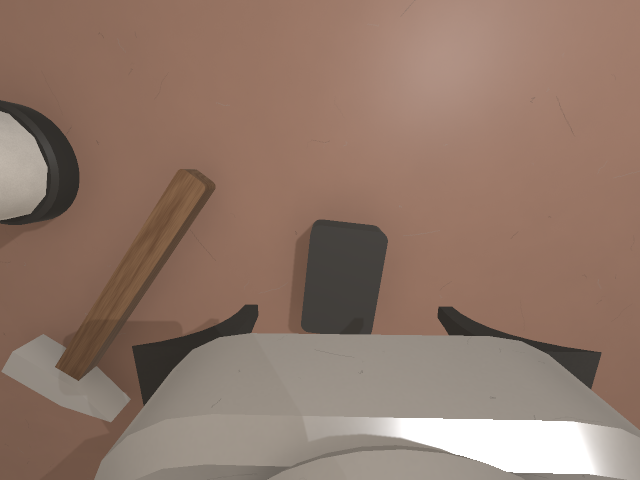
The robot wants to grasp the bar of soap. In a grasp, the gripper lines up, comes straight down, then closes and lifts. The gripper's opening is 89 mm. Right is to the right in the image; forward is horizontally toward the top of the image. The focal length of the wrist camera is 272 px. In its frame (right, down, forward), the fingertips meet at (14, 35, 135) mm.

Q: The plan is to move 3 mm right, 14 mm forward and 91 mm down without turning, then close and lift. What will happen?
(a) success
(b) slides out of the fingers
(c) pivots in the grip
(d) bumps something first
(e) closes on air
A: a
